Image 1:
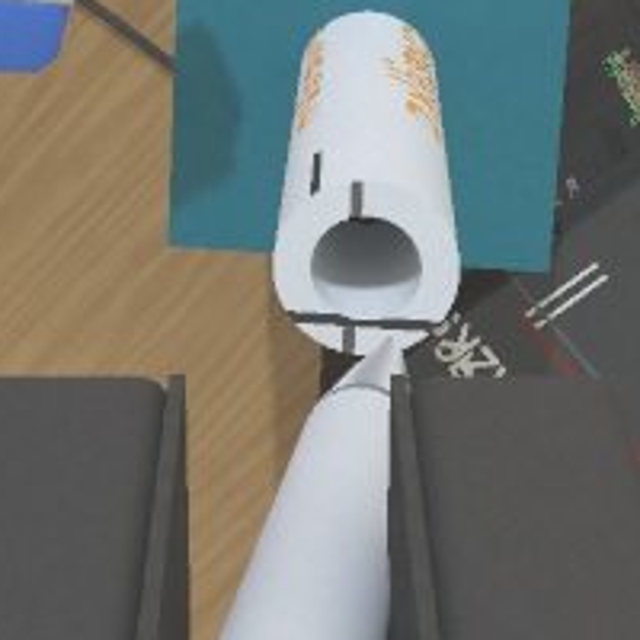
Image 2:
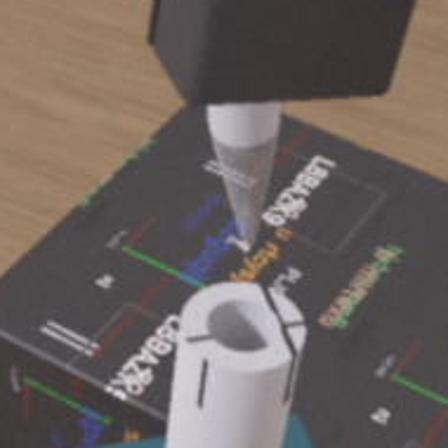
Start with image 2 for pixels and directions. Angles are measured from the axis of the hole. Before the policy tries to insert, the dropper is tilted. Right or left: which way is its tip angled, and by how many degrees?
Right, 7 degrees

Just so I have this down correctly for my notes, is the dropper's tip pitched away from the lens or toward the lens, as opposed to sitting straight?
Away

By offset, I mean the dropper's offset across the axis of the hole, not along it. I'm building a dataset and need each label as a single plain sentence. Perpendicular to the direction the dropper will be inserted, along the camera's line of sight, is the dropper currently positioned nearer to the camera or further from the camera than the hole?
It is positioned further from the camera.

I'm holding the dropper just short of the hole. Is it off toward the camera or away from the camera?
It's off away from the camera.

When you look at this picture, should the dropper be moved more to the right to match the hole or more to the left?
right

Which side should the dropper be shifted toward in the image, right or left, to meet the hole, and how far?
Right, 0.8 mm

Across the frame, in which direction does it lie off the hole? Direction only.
left
